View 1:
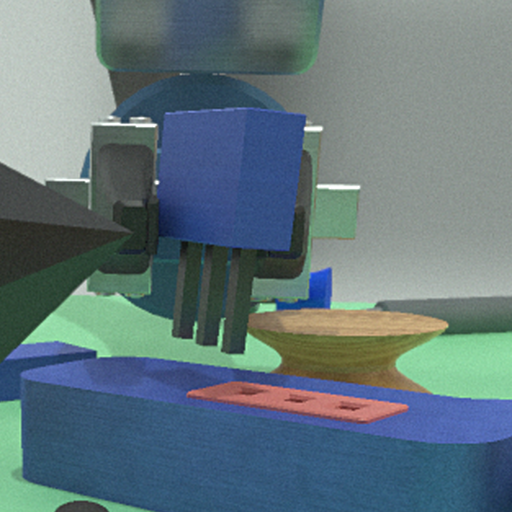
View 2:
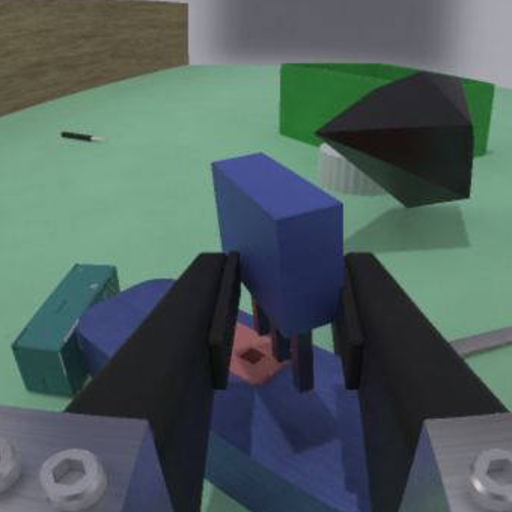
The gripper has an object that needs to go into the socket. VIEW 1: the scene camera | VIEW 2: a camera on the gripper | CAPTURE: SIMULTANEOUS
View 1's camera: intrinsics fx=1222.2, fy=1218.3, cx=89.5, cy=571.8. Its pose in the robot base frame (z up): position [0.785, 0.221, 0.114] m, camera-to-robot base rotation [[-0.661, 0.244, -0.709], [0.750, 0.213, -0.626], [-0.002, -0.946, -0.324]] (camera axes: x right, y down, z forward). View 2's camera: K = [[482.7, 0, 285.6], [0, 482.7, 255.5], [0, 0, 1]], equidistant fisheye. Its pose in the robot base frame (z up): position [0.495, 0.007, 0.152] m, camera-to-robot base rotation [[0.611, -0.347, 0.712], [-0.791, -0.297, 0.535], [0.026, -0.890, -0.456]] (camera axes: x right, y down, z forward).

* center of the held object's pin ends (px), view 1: [206, 345]
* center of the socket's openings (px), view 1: [294, 398]
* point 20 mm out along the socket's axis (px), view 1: [299, 297]
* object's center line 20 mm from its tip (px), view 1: [216, 249]
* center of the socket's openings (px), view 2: [221, 337]
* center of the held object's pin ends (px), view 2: [281, 357]
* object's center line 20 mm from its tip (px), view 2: [276, 291]
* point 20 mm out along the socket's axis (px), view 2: [218, 278]
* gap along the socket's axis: 8 mm
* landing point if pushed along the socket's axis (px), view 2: [281, 380]
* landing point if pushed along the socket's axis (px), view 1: [205, 381]

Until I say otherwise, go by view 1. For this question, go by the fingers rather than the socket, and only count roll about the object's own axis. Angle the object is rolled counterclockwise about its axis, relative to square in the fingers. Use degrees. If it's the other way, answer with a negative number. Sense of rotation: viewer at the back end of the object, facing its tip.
25

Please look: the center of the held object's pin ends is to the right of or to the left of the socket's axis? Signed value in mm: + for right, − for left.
-19

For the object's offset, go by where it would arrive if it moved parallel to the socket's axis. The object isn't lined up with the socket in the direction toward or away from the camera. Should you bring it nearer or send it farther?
Nearer

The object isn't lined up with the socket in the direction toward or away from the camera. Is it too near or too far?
Too far

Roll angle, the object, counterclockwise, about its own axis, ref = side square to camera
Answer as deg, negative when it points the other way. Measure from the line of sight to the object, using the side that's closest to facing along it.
28

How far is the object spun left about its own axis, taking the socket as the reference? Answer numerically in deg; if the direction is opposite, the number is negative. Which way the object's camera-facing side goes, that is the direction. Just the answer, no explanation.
27

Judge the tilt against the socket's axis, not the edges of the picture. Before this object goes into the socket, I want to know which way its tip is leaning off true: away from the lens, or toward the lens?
Toward the lens

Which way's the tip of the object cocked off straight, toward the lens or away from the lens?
Toward
